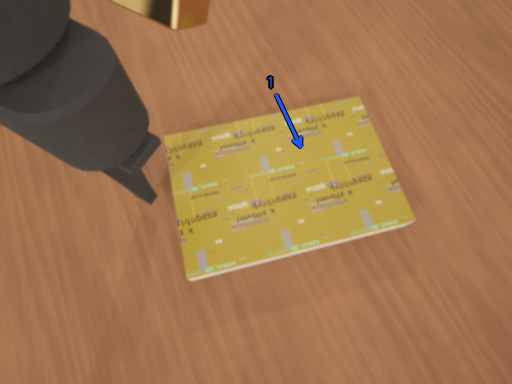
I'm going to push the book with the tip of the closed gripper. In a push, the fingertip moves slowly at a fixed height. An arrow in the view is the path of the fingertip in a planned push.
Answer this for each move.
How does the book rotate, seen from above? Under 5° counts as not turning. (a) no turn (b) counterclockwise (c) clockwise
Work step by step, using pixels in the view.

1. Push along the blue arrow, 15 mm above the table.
Center of mass: (282, 180)
Path: (276, 95) to (300, 146)
Looking along the push, its line passes 26 mm left of the center of mass.
Pushing on the left turns it clockwise.
Answer: c
